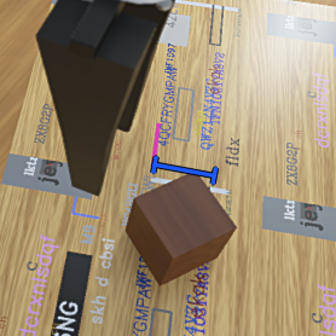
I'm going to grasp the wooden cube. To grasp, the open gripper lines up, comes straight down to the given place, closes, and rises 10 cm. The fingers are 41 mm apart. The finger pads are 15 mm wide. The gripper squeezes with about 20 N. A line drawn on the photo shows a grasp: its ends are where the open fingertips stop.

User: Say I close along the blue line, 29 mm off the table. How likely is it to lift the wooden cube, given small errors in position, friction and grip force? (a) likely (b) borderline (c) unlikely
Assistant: c
